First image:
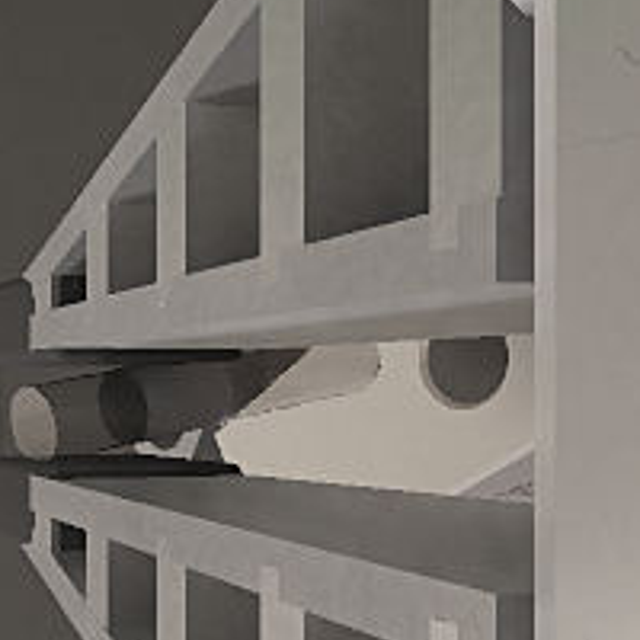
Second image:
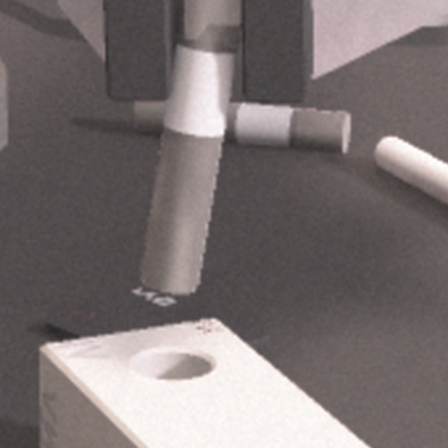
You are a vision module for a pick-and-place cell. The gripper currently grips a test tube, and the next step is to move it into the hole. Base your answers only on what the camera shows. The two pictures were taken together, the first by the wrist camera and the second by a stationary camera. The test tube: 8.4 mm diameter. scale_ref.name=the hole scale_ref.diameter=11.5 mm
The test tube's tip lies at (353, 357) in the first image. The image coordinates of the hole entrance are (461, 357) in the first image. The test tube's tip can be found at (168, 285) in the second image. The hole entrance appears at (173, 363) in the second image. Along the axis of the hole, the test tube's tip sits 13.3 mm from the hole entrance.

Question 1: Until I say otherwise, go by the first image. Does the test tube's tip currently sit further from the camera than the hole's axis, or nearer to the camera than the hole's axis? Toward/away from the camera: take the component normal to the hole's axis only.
further
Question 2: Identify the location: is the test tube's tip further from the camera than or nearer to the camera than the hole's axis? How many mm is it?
further, 3.1 mm
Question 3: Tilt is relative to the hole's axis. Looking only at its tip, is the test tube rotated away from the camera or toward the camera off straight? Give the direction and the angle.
Away from the camera, 6.6°
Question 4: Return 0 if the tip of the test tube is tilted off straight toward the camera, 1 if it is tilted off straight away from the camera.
1
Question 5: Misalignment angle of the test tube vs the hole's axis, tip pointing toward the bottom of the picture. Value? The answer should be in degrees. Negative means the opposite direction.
-7.7
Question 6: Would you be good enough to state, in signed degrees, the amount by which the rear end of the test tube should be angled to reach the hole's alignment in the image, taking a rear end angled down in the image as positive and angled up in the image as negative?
-7.7°
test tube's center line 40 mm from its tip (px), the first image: (82, 415)
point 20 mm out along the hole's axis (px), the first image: (325, 361)
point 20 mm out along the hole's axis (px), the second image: (174, 234)
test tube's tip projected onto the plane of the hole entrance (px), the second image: (167, 371)
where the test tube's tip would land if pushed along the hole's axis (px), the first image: (440, 355)
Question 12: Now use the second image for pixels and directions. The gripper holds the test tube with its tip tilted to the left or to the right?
The tip is tilted to the left.
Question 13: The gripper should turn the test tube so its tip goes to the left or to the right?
So the tip goes to the right.
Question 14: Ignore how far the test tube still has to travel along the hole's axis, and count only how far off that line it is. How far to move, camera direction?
3.0 mm away from the camera.
